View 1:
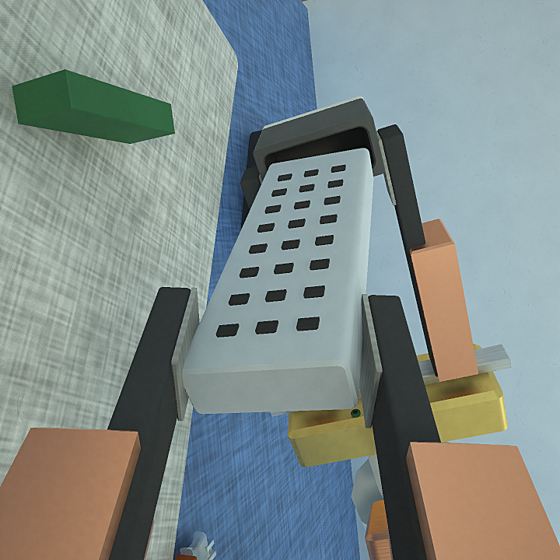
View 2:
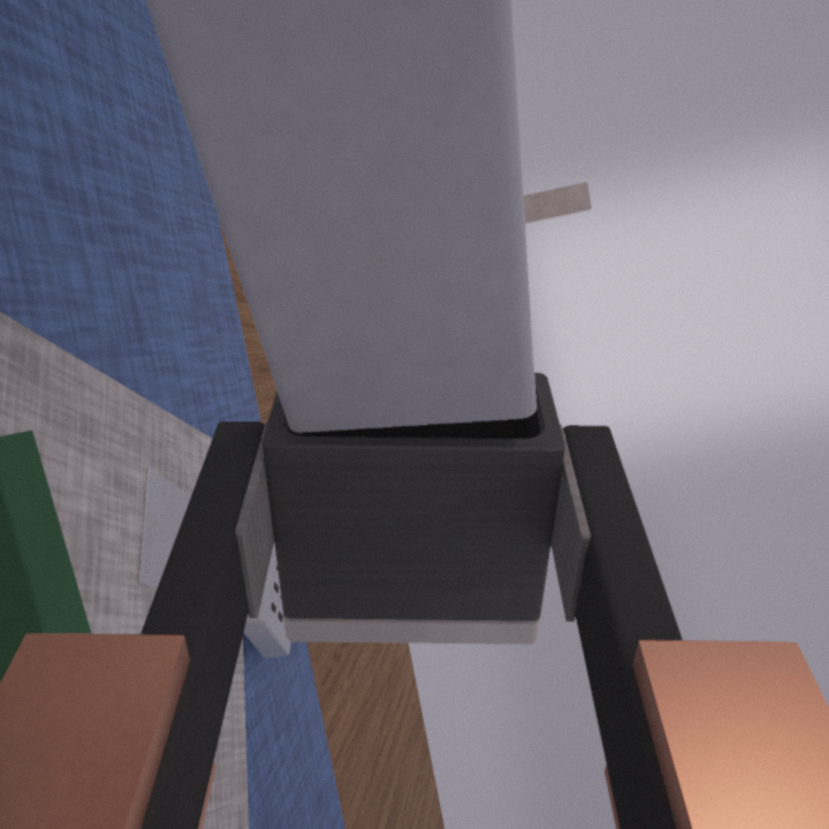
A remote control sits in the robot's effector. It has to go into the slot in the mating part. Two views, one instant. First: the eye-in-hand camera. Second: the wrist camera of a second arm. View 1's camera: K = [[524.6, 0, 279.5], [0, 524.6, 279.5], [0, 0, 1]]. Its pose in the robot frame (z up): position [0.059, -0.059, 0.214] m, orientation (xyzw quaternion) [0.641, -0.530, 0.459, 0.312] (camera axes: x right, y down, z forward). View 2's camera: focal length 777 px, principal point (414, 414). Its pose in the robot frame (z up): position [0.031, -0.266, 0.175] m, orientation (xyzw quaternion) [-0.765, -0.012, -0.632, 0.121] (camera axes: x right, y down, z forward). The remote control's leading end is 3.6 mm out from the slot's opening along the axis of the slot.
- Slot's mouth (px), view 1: (319, 162)
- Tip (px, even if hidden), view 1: (321, 172)
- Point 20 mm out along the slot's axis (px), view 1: (319, 176)
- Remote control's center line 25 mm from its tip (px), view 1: (313, 202)
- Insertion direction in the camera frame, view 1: [0.06, -0.46, 0.88]
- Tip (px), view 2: (413, 398)
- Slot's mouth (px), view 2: (414, 405)
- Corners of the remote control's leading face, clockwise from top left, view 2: (309, 381), (527, 365), (531, 417), (294, 433)
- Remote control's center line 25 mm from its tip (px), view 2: (387, 265)
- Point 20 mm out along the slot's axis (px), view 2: (415, 298)
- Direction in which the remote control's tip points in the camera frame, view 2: [0.15, 0.75, 0.64]
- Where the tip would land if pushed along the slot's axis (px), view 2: (413, 416)
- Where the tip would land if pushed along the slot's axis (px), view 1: (320, 170)

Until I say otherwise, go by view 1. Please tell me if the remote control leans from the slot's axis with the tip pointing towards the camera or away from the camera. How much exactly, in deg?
8° towards

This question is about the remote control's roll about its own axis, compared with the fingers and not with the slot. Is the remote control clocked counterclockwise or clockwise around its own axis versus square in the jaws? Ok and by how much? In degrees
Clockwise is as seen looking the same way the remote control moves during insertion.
16° counterclockwise

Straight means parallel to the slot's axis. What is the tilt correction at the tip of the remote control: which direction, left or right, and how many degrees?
Left, 7°

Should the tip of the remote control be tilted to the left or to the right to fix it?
The tip should be tilted to the left.

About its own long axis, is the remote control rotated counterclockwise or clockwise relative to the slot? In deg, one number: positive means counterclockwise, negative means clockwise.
-4

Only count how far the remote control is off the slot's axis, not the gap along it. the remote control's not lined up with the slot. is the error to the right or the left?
to the right

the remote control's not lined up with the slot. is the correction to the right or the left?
to the left

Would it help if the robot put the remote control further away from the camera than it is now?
No

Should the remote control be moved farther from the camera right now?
No

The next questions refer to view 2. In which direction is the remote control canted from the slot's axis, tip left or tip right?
Right

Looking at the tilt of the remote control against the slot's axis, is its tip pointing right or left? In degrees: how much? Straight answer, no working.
9° right

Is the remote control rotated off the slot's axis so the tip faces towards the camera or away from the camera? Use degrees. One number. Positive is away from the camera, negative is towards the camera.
+6

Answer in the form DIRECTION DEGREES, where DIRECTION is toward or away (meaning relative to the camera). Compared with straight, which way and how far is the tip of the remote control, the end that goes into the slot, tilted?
away 6
